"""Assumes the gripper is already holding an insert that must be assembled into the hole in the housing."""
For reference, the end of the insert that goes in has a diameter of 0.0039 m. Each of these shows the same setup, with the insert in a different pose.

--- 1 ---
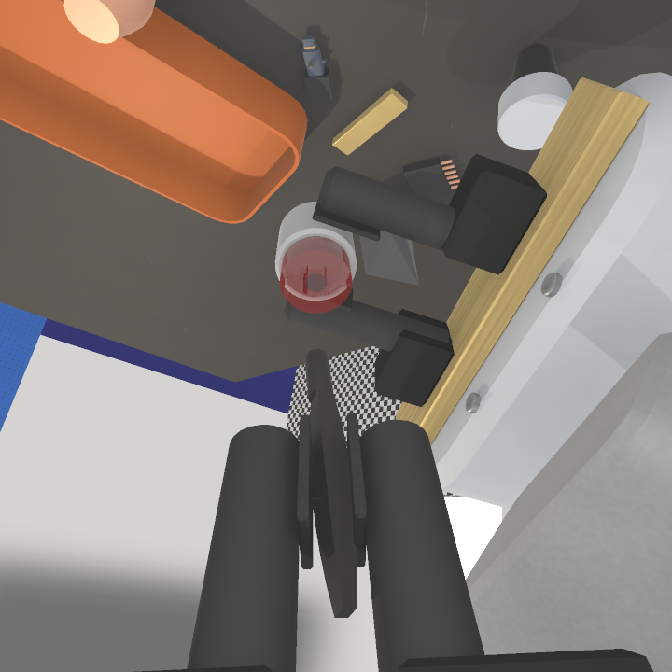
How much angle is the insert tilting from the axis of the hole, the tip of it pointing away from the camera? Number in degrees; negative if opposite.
-6

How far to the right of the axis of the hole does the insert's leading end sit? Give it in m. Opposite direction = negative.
0.0000

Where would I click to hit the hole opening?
(316, 283)

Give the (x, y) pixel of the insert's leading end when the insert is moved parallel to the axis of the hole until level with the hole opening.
(315, 275)

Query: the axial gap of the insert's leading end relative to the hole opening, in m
0.0273

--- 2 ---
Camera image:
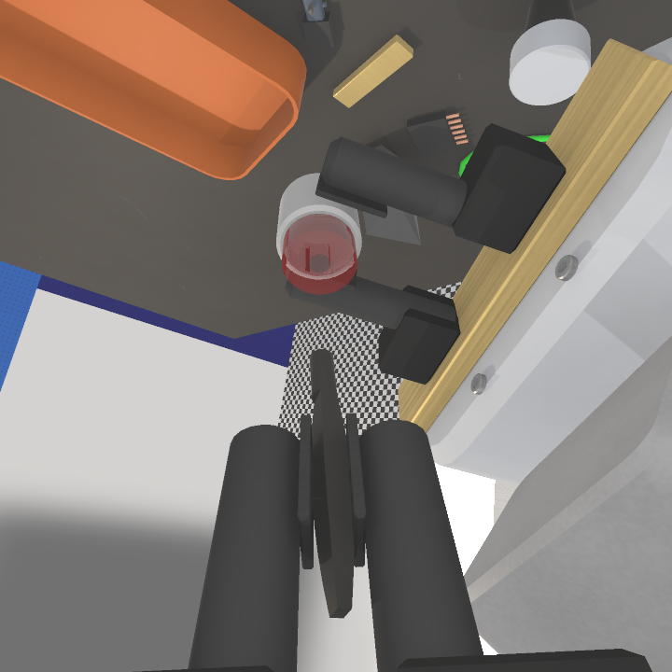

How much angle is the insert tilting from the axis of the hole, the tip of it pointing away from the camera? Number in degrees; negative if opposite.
0

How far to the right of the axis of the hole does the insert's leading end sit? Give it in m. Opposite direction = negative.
0.0000

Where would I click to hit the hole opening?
(319, 264)

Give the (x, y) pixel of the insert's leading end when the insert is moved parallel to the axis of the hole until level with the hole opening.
(319, 269)

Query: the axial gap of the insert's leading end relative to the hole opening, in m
0.0258

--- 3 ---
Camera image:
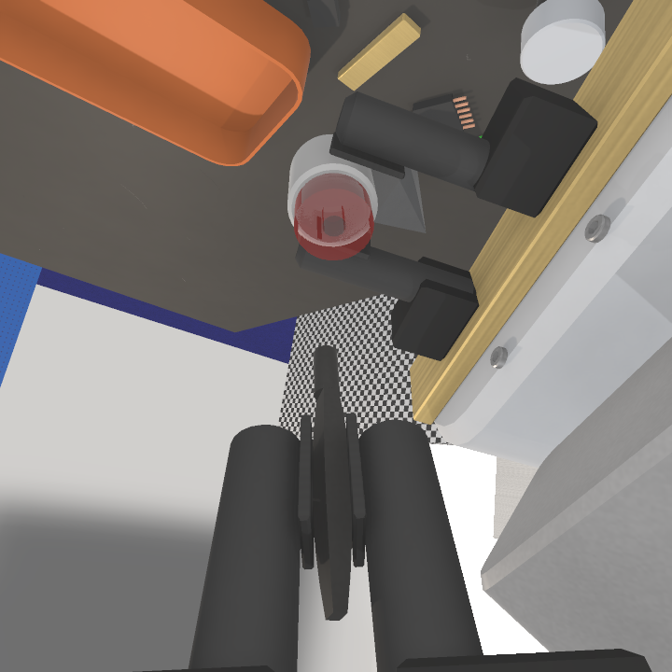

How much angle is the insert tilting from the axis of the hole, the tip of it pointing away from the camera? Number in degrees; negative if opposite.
-3

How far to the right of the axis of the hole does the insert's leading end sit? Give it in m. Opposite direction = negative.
-0.0026

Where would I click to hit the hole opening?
(334, 226)

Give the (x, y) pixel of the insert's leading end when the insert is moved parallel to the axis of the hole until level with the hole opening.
(322, 264)

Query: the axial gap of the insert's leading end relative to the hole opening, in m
0.0258

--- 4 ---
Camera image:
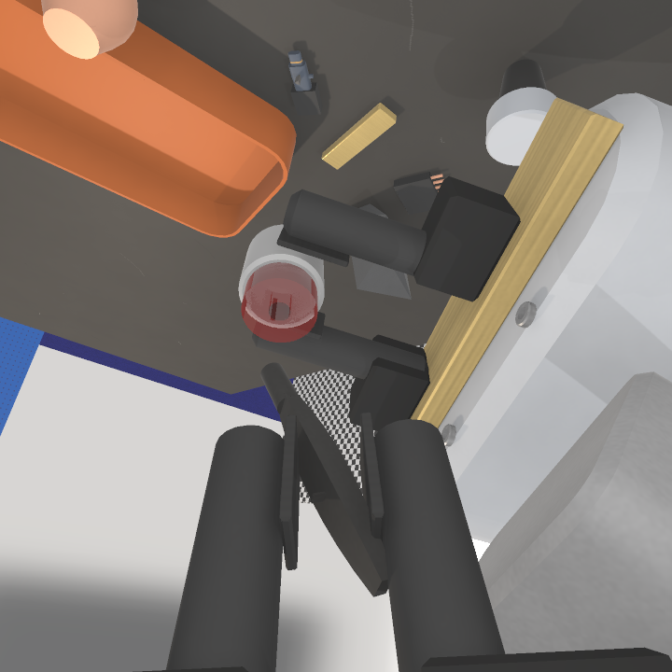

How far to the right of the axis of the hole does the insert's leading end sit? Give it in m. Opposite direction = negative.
-0.0002

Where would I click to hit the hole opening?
(279, 311)

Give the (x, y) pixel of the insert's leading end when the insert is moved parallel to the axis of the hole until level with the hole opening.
(279, 305)

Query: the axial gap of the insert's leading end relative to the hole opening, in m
0.0209

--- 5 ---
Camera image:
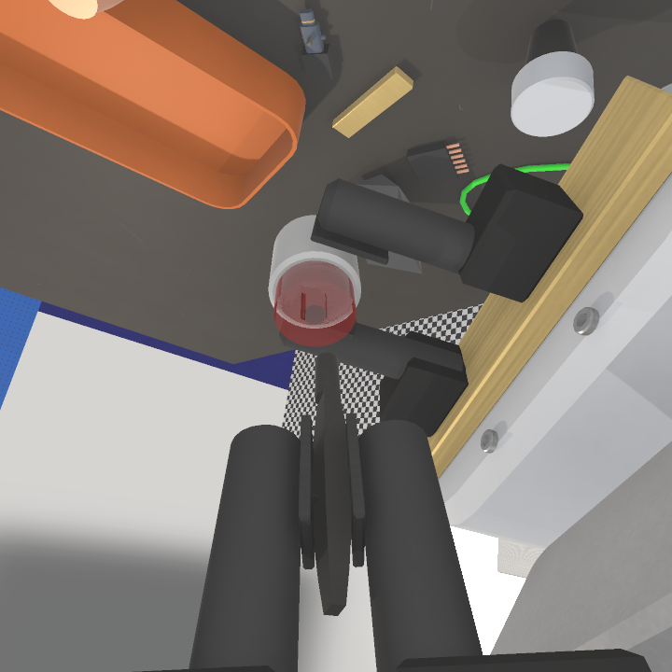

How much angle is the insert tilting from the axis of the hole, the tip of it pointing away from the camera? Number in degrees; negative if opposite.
0

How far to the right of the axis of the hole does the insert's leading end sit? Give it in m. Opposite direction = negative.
0.0019

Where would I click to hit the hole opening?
(315, 315)

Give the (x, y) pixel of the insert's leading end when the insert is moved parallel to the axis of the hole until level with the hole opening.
(325, 315)

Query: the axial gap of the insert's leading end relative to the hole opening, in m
0.0126

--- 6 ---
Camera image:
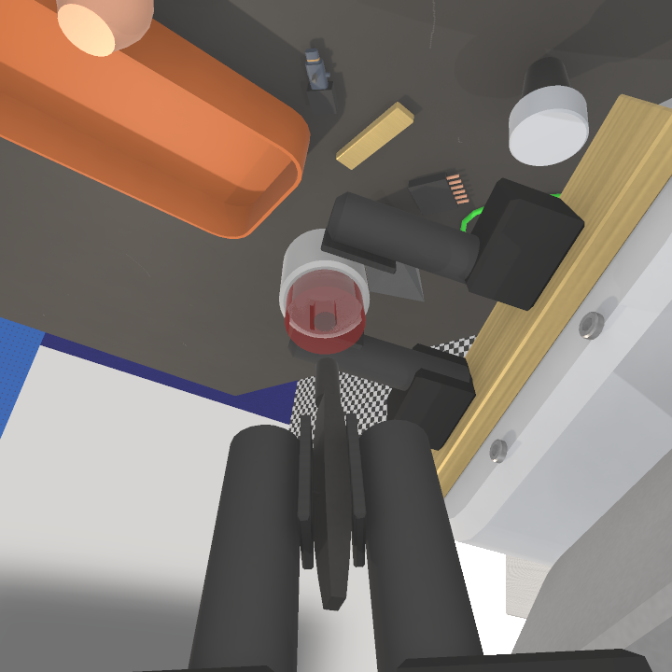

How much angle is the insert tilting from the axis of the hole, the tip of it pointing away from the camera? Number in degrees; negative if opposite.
0

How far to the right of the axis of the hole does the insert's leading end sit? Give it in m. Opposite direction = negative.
0.0000

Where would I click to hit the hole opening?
(325, 322)

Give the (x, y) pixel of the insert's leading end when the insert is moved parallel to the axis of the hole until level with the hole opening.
(325, 322)

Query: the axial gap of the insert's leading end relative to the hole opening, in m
0.0134

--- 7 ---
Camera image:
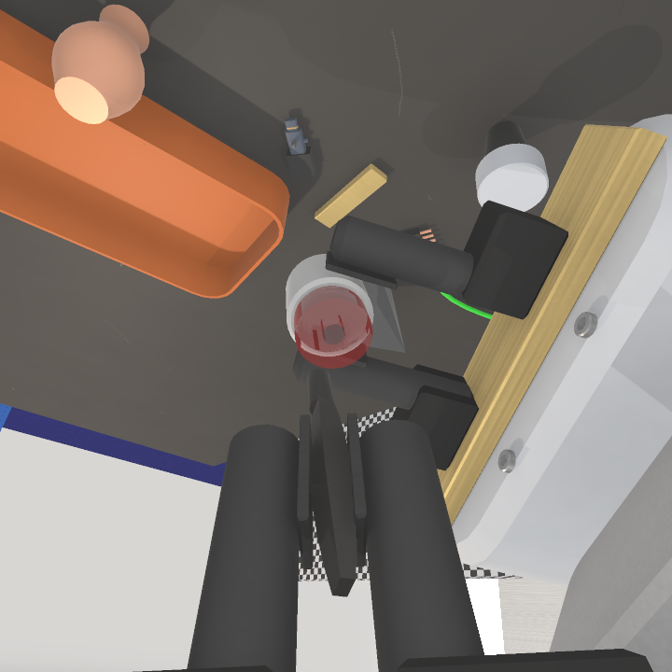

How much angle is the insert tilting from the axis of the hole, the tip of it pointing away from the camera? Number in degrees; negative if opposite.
0

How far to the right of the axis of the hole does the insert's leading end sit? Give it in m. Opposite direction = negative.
-0.0042

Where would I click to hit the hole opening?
(334, 334)

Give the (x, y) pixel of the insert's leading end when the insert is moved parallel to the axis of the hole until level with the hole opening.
(313, 338)

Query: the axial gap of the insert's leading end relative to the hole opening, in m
0.0145

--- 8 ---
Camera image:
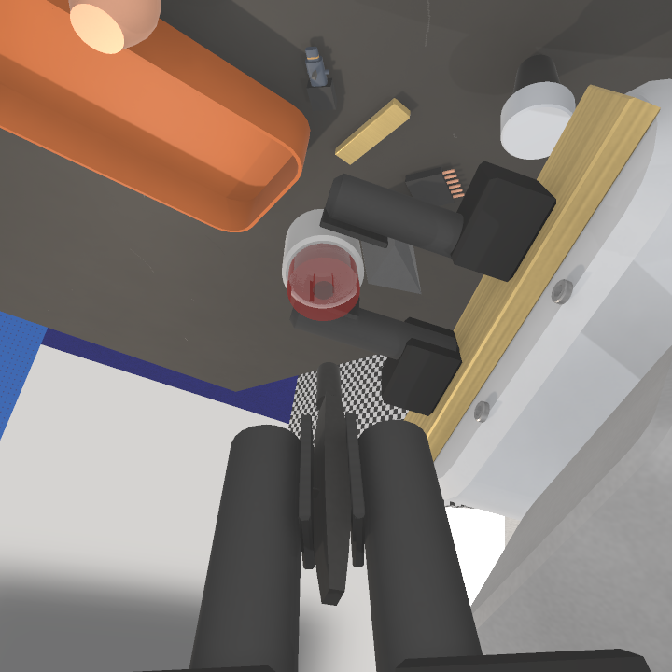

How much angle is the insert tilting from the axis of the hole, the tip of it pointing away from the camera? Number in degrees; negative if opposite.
3

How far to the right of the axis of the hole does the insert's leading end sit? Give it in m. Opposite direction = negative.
0.0004

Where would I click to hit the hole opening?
(323, 290)

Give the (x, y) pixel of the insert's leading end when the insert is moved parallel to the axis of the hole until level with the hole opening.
(325, 294)

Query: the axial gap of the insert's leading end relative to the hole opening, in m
0.0255
